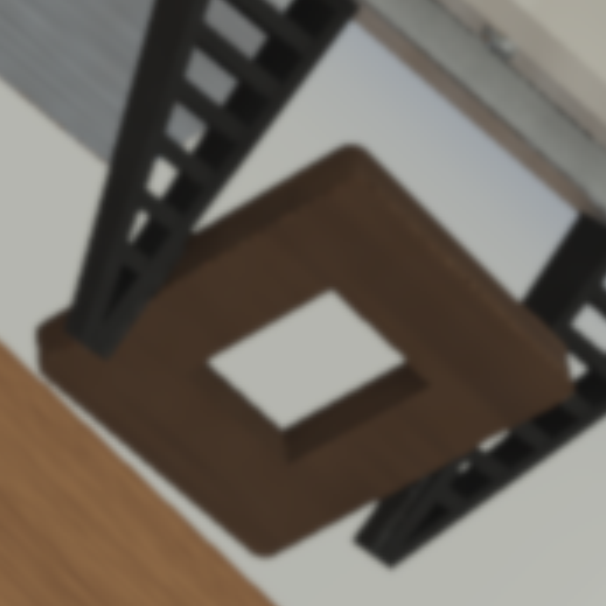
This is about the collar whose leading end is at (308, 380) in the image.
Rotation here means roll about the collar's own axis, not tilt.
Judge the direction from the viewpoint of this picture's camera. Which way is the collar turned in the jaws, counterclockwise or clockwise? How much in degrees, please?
5° clockwise
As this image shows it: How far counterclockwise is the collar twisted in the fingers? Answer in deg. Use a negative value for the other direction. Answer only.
-5
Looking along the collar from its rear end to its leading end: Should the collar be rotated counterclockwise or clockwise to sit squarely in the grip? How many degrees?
5° clockwise
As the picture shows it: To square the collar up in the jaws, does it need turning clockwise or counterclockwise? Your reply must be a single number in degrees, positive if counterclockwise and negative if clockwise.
5
